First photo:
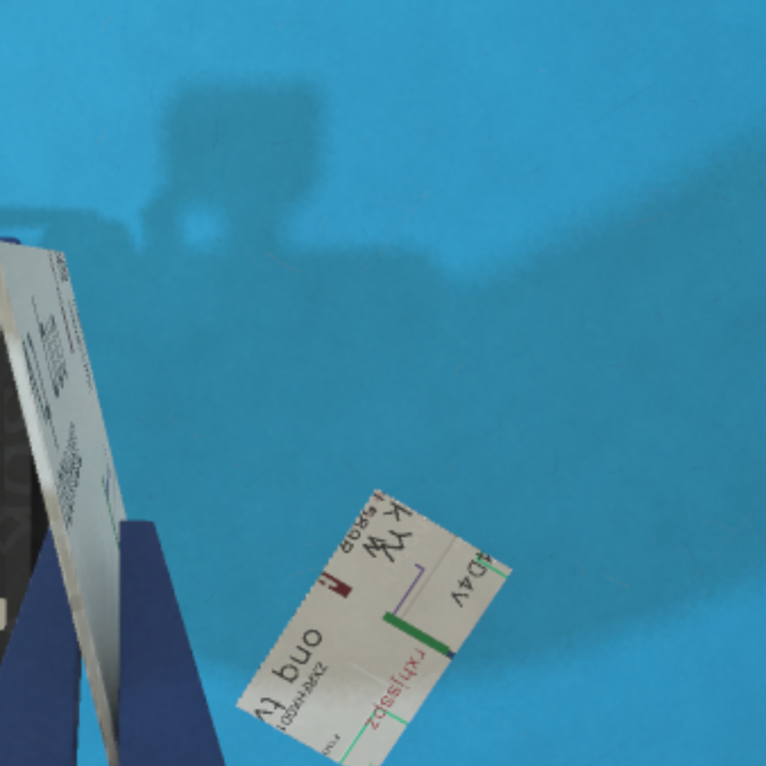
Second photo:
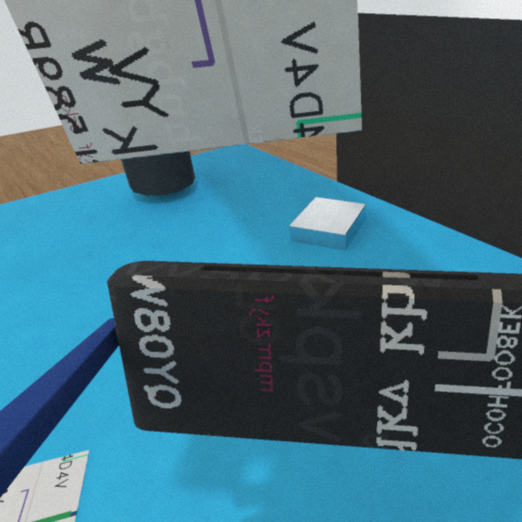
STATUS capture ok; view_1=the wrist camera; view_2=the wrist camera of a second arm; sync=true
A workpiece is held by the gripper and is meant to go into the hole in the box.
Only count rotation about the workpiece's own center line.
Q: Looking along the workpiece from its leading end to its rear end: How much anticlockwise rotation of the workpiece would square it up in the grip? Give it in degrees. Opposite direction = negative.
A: +13
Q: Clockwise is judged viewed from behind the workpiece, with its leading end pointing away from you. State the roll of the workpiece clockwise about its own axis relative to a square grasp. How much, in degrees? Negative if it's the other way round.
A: -13
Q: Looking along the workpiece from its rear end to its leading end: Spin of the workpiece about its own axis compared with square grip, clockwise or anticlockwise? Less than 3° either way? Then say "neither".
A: anticlockwise
